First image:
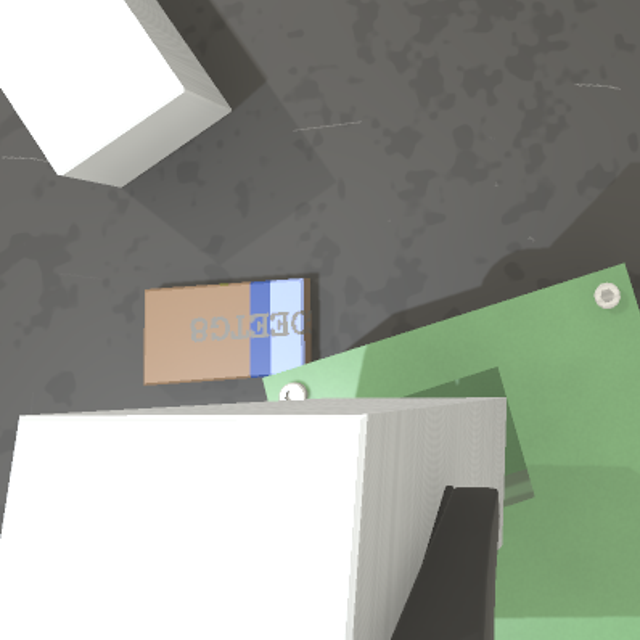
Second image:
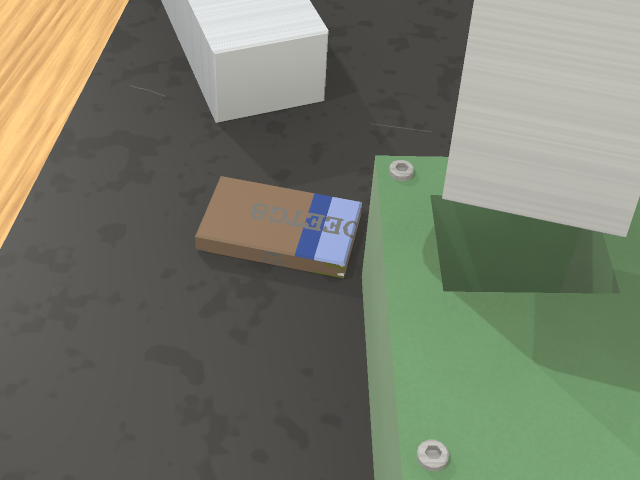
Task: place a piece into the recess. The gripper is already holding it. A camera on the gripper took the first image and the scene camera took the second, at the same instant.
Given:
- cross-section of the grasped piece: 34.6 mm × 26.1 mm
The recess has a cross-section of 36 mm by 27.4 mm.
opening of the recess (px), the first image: [432, 458]
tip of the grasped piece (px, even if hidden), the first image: [412, 469]
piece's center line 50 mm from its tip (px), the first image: [315, 505]
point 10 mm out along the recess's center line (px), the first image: [421, 467]
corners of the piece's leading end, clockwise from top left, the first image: [328, 401], [504, 400], [499, 541], [318, 541]
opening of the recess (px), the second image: [521, 242]
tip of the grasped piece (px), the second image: [539, 179]
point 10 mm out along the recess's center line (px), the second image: [530, 209]
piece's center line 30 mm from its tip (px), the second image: [571, 46]
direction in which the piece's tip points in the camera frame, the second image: [-0.04, 0.75, 0.66]
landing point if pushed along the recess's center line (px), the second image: [522, 239]
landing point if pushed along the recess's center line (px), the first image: [433, 453]
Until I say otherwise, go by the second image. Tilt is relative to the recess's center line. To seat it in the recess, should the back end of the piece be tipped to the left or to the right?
right
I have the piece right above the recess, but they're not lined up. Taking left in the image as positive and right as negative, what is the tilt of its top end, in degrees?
2°
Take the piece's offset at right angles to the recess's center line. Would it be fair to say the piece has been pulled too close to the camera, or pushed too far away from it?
pushed
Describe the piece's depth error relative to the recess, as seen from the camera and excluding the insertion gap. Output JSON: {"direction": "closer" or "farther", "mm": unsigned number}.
{"direction": "farther", "mm": 1.0}
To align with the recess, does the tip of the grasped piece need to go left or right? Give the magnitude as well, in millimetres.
left, 0.1 mm
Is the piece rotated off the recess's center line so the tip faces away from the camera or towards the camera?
towards
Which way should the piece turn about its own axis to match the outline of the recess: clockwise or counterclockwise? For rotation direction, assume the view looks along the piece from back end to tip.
counterclockwise
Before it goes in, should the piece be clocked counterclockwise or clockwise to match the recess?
counterclockwise
